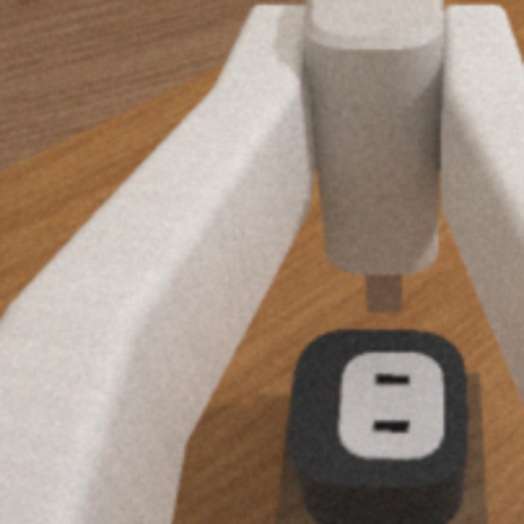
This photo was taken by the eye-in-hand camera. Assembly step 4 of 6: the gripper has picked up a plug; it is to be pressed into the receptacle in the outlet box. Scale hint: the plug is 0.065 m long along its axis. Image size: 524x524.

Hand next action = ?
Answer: It's lined up and straight, so guide it straight in.

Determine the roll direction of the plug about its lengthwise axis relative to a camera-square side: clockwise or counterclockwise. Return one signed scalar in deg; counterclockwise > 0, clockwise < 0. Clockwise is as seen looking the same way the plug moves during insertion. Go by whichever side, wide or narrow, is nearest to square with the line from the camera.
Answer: -4

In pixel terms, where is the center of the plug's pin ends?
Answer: [386, 284]

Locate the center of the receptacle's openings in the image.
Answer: [391, 402]

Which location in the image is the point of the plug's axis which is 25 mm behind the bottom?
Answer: [382, 191]

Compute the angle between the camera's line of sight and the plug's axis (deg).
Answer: 39°

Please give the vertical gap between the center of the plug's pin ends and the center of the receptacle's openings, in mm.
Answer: 45 mm

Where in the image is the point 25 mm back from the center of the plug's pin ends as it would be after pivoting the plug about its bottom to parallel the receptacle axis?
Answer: [381, 191]

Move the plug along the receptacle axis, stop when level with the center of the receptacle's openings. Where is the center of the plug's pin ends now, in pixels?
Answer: [392, 404]

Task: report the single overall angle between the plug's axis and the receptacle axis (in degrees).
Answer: 0°
